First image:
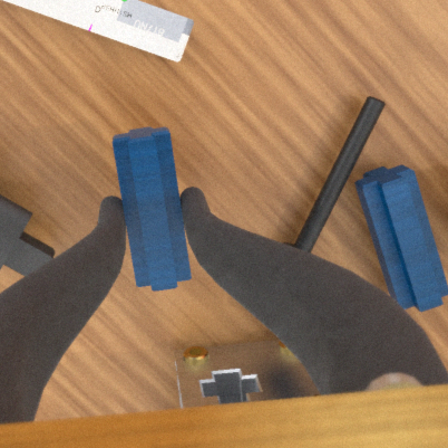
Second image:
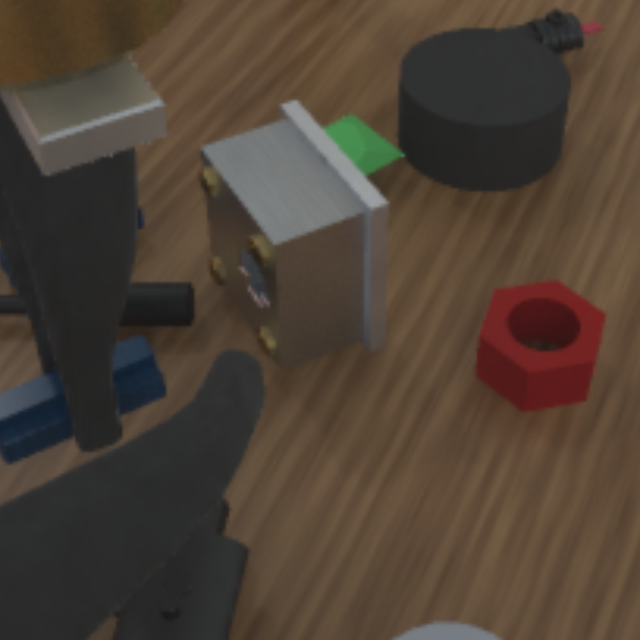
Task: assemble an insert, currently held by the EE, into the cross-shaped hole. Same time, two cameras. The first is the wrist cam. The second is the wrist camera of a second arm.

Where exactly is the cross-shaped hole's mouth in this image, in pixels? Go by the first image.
(230, 385)

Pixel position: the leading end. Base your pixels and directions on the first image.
(163, 279)

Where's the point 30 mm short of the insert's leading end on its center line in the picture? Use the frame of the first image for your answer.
(144, 157)

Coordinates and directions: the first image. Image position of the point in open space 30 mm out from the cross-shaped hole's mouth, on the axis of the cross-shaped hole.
(219, 271)

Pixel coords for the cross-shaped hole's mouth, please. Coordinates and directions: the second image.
(252, 274)

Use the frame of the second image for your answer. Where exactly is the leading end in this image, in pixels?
(152, 364)

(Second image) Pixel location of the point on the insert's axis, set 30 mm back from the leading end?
(18, 422)

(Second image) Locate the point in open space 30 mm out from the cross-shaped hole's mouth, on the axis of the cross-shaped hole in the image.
(125, 323)

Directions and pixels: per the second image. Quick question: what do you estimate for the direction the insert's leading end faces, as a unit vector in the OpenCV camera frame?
[0.84, -0.36, 0.41]

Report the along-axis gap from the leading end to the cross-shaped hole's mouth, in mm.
29.3 mm

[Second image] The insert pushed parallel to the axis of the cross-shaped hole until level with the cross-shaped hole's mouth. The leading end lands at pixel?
(280, 314)

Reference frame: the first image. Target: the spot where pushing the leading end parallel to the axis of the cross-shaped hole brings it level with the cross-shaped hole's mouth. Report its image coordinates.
(176, 389)

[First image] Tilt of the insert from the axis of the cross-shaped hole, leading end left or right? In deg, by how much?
Right, 2°

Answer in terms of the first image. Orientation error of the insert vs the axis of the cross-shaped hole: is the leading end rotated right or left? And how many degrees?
Right, 2°

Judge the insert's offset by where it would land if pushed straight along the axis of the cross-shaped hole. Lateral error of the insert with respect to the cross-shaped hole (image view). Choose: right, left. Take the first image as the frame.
Left

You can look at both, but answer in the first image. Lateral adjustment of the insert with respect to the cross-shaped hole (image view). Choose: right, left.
Right

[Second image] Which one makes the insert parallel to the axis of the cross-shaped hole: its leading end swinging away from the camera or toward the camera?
Toward
